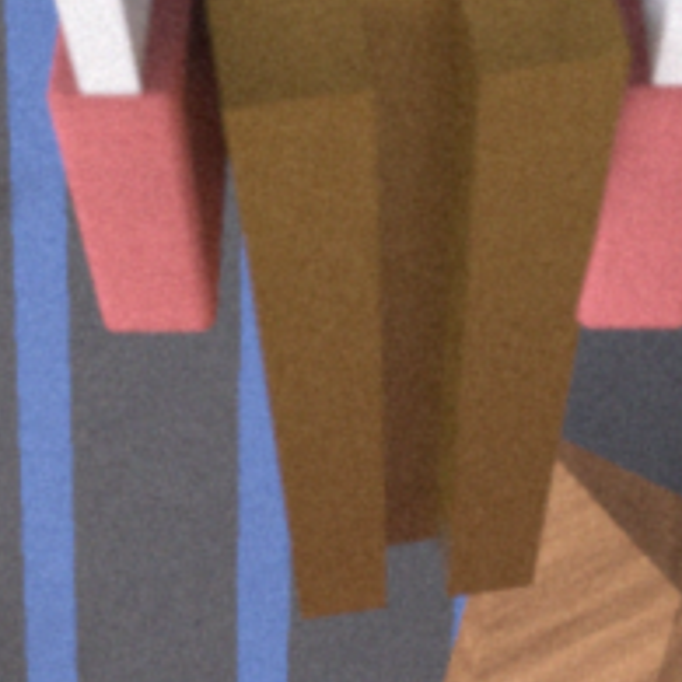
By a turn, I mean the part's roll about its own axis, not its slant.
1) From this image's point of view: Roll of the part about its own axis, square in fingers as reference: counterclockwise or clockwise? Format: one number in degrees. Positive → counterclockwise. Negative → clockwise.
+9.0

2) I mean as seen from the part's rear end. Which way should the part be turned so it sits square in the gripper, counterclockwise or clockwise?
Clockwise

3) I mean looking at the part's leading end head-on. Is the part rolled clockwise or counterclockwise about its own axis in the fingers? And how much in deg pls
Clockwise, 9.0 degrees

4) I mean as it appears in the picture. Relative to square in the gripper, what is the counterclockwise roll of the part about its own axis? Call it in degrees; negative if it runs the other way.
+9.0
